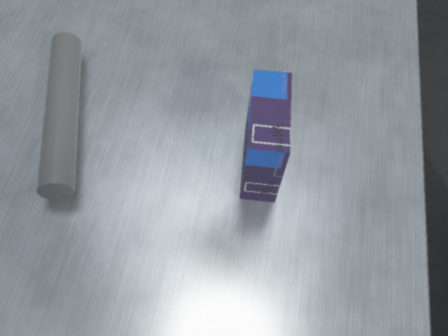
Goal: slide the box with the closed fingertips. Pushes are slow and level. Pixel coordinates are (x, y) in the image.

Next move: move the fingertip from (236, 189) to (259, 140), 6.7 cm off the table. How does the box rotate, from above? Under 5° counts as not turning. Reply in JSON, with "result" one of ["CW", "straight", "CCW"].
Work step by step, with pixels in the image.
In the image, it goes mostly up.
The center of mass is at (264, 138). Projected to the push's height, it's at (268, 122).
The push's line passes through the center of mass.
Pushing up, through the center of mass, slides it with almost no turn.
Answer: {"result": "straight"}
